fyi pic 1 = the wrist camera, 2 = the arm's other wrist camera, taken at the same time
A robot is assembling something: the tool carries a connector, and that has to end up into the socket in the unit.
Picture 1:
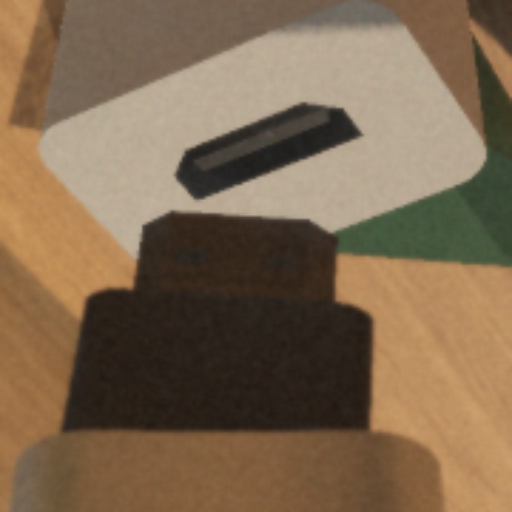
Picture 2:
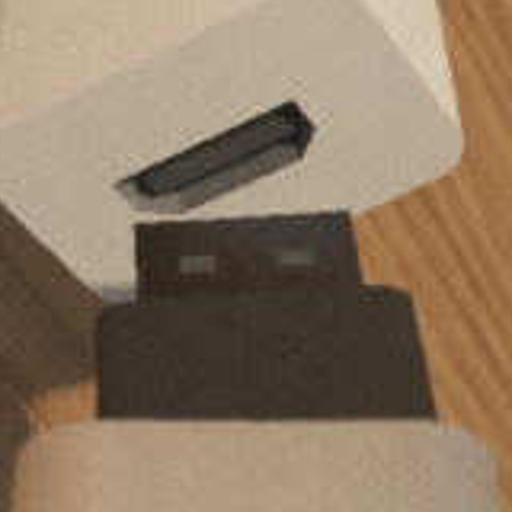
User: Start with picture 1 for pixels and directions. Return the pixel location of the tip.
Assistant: (240, 233)
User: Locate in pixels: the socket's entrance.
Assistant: (260, 148)
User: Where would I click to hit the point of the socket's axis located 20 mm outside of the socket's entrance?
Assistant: (253, 360)
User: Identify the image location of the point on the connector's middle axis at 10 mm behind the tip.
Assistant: (228, 345)
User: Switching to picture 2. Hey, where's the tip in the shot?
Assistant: (241, 238)
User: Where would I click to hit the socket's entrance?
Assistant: (219, 165)
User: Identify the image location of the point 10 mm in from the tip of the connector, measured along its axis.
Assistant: (255, 352)
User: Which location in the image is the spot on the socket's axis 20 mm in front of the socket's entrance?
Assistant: (228, 392)
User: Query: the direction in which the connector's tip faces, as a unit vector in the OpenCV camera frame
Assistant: [-0.09, -0.52, 0.85]
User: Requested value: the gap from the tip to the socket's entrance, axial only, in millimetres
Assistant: 7.9
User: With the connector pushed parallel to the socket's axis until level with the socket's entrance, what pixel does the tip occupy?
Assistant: (237, 156)
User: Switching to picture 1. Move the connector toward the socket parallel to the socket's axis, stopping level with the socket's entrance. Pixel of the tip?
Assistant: (243, 156)
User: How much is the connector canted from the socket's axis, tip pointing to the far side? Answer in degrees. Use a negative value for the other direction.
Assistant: -2
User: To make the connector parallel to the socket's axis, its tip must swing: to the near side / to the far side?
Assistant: Far side
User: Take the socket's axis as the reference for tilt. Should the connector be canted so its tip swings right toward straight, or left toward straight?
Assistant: Left
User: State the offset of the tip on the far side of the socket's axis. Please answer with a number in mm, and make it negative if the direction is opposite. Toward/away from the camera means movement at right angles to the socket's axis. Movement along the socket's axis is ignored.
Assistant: 0.9
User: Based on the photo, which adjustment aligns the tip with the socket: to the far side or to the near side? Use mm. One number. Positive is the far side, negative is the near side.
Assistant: -0.9
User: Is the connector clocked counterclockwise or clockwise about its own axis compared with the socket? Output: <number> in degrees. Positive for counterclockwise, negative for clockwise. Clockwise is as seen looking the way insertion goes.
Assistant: -31
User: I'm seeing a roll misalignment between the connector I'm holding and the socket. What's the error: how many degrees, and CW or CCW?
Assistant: 31° CW
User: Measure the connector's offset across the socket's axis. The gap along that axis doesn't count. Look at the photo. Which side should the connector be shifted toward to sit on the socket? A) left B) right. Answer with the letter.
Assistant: B
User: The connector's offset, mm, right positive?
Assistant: -1.2 mm
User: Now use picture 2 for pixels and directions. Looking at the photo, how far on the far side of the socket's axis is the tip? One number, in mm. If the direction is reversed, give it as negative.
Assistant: -0.8
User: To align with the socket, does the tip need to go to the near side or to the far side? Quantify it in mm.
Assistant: 0.8 mm to the far side
